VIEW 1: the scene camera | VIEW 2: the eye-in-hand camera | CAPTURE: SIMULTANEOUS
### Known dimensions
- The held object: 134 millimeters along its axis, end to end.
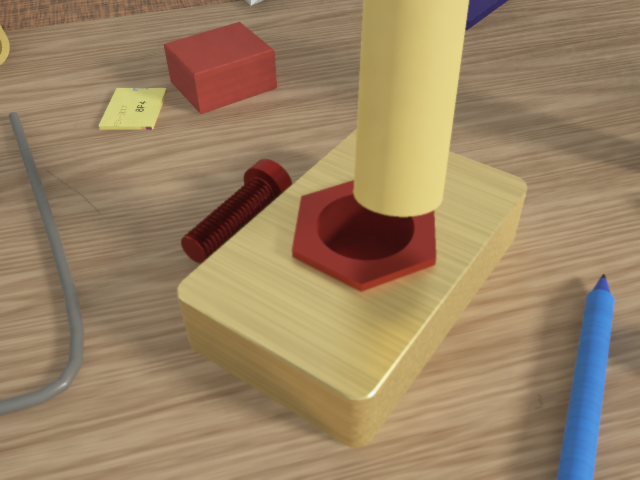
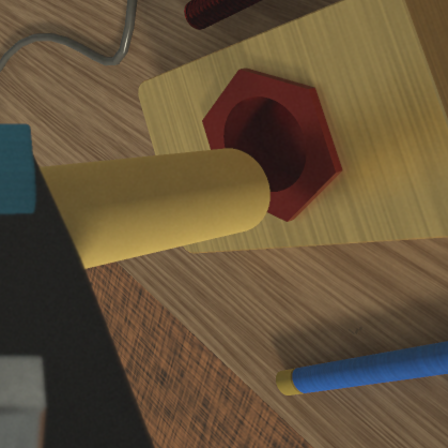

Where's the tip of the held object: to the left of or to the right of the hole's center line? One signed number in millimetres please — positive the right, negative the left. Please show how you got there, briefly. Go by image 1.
Tip at (397, 193), hole at (365, 225)
Gap along the axis ≈ 18.5 mm
Pushed straight in, it lands at (393, 240)
Its miss has a component of 29.4 px to the right
Scale that way ≈ 3.24 px/mm
Offset = 29.4 / 3.24 = 9.1 mm
Answer: 9.1
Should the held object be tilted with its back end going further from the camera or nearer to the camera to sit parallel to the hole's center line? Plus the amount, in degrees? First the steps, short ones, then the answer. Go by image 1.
If it were straight, the held object would be seen about 50° from end-on
It's seen about 62° from end-on
Its back end leans 62 - 50 = 12° further from the camera, so its tip points nearer to the camera
Answer: 12° nearer
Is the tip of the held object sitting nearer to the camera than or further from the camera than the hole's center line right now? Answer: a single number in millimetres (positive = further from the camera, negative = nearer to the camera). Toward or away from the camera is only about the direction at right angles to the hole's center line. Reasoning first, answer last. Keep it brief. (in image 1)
Image 1: tip at (397, 193), hole at (365, 225)
Image 2: tip at (230, 190), hole at (262, 144)
Let g be the gap along the axis, d the offset away from image 1's camera, and s the offset to the right in image 1
s ≈ 9.1 mm
In image 1 it looks 9.3 mm out along the axis: 0.73 g + 0.68 d - 0.02 s = 9.3
In image 2 it looks 12.8 mm out along the axis: 0.65 g - 0.68 d - 0.36 s = 12.8
Solving: g = 18.5 mm, d = -5.9 mm
Answer: -5.9
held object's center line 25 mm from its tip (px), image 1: (405, 111)
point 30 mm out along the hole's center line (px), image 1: (368, 147)
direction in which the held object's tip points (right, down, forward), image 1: [-0.02, 0.84, 0.54]
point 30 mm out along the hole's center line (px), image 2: (195, 161)
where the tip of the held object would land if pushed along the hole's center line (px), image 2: (270, 177)
